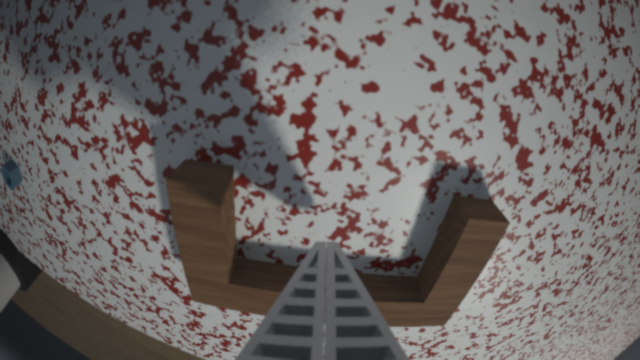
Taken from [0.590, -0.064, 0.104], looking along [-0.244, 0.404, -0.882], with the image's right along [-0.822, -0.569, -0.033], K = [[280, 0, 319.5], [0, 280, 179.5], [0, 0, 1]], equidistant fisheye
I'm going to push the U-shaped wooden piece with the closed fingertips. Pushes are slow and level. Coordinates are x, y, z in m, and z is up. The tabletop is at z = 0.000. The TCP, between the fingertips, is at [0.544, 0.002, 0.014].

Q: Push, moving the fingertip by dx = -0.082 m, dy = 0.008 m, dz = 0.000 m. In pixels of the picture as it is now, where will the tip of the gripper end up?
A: [433, 312]

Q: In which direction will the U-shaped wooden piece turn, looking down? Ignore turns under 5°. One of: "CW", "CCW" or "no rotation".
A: CW
